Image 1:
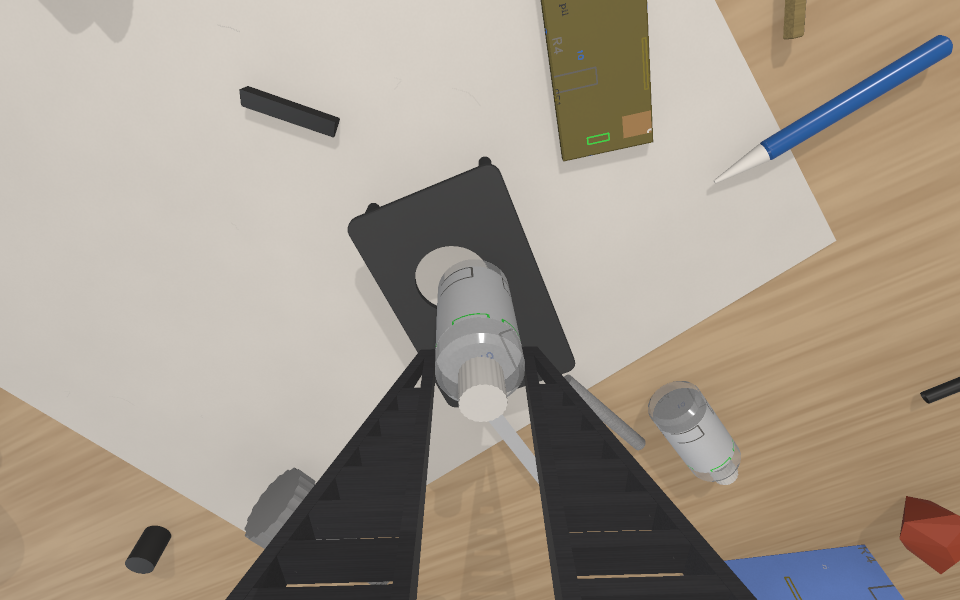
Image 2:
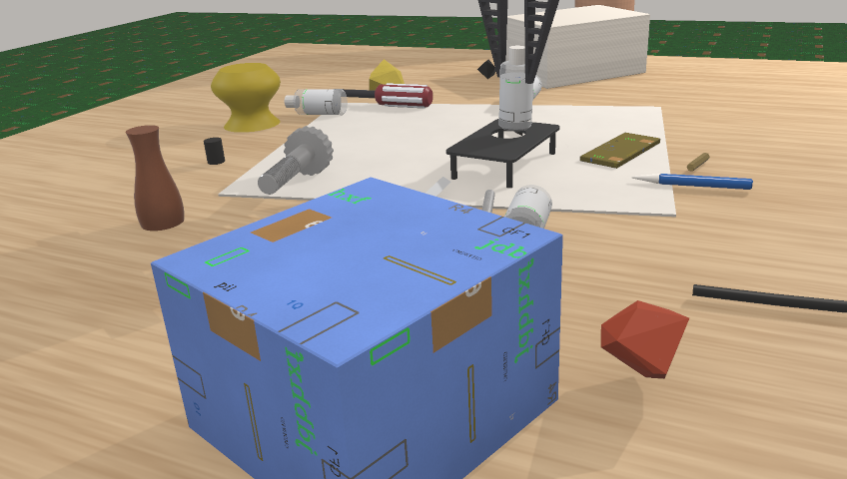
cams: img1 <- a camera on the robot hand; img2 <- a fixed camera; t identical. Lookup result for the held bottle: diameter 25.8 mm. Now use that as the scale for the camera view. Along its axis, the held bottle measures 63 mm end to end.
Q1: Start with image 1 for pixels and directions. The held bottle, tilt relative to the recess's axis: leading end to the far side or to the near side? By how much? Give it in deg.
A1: far side, 1°
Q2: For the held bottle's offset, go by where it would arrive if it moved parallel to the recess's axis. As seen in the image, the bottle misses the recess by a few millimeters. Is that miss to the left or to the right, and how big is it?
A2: To the right, 7.7 mm
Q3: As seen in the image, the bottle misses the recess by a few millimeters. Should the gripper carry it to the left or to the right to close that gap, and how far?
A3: To the left, 7.7 mm
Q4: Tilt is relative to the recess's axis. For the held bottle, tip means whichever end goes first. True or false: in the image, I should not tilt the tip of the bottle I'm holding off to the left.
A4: True
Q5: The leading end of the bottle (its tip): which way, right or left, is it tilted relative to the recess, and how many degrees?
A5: Left, 2°
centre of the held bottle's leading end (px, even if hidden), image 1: [473, 288]
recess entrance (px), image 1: [452, 280]
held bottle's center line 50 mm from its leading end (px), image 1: [480, 373]
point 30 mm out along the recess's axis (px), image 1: [449, 324]
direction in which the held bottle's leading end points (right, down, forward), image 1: [-0.05, -0.50, 0.87]
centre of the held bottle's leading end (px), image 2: [515, 126]
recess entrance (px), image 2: [508, 132]
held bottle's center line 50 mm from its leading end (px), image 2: [517, 63]
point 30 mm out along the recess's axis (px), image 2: [508, 96]
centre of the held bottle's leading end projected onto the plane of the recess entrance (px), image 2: [515, 134]
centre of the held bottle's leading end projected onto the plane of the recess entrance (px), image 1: [473, 280]
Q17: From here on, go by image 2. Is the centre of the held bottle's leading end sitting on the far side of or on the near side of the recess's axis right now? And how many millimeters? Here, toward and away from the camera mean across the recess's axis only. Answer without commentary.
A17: near side, 5.7 mm
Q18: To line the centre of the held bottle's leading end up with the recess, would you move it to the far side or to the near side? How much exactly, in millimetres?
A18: far side, 5.7 mm
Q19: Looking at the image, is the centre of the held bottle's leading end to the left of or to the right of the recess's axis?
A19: right
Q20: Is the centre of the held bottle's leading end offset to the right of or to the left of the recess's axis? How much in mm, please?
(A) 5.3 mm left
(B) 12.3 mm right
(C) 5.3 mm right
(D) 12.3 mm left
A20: C
